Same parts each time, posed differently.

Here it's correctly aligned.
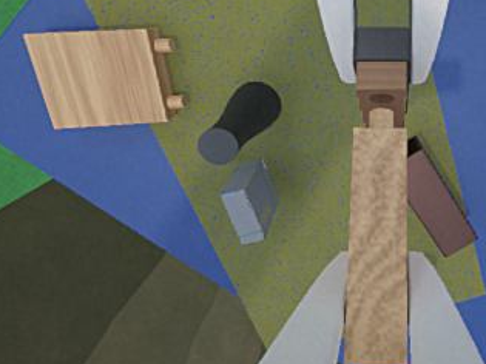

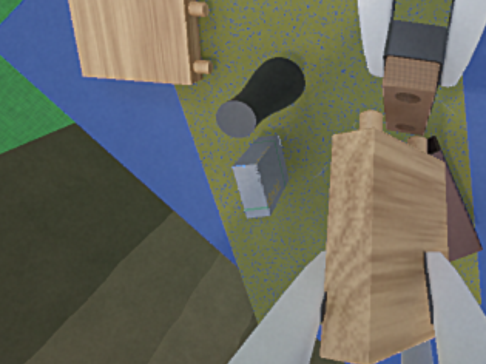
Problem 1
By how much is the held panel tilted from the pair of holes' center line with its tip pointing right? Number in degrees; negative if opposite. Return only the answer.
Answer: -9
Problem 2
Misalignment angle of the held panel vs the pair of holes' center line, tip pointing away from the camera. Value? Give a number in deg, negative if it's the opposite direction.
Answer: 2
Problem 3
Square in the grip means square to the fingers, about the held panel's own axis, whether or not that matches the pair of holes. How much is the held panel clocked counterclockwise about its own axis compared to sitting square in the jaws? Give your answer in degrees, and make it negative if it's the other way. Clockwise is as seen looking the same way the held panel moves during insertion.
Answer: 30
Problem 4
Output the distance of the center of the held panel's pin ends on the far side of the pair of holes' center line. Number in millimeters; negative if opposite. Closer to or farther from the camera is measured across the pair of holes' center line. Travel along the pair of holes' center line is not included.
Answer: 5.8
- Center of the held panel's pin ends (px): [396, 127]
